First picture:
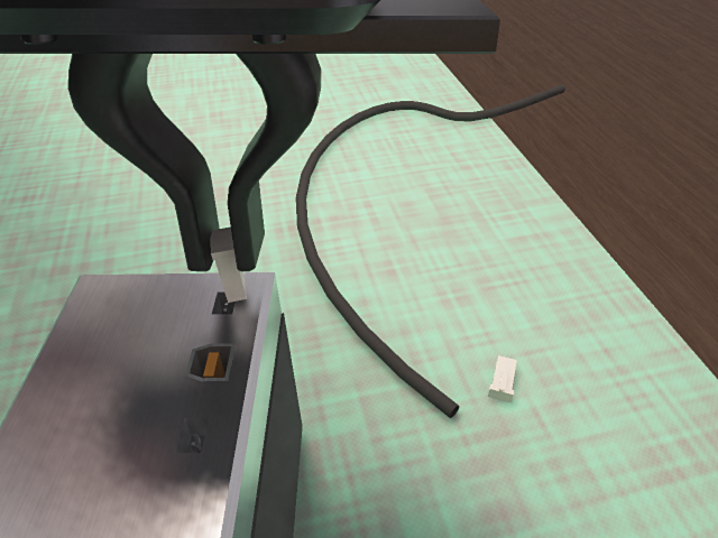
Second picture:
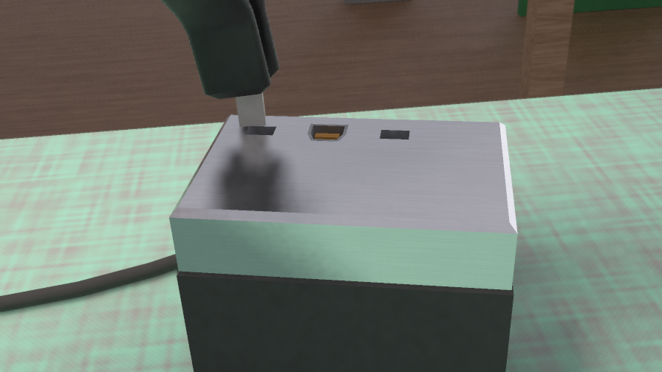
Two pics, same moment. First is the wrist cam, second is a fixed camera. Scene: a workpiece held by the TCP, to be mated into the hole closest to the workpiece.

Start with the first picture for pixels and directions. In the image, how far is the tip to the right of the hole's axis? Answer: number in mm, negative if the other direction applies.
3.4
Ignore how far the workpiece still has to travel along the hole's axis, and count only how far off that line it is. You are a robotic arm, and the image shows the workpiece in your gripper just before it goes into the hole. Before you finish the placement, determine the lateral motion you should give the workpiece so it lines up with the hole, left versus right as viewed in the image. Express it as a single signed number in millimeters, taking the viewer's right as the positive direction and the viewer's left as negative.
-3.4 mm
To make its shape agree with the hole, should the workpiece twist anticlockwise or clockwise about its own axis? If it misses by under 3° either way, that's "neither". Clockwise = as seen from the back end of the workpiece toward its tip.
clockwise
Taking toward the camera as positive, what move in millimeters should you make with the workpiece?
1.7 mm
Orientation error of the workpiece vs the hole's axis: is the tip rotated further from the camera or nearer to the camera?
nearer
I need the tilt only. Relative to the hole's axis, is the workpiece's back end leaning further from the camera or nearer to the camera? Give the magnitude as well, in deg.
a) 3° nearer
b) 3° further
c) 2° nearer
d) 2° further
d
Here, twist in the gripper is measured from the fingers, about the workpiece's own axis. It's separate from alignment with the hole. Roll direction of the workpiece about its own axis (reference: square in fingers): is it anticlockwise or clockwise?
anticlockwise
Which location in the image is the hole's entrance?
[224, 302]
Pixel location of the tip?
[236, 291]
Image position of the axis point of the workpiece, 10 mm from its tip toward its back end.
[227, 261]
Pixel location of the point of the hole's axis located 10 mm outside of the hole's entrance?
[216, 272]
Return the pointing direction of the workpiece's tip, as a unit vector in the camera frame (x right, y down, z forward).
[0.06, 0.74, 0.67]
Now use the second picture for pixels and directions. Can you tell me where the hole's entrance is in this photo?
[260, 130]
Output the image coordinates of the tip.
[252, 122]
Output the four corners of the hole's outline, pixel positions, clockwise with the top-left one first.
[249, 125], [276, 126], [272, 135], [244, 134]
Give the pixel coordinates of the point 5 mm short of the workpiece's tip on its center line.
[250, 106]
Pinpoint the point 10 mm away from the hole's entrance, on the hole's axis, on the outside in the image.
[257, 96]
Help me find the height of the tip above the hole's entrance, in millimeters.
1.0 mm
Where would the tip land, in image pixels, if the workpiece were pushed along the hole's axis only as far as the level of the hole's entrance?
[253, 125]
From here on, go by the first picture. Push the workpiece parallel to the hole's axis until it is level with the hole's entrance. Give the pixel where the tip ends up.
[237, 294]
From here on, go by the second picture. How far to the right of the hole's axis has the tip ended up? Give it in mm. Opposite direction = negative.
-1.9
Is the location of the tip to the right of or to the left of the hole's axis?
left
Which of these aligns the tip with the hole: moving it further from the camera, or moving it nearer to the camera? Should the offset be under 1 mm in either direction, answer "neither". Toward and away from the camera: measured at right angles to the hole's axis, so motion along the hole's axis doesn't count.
nearer
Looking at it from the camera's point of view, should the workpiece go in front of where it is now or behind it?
front
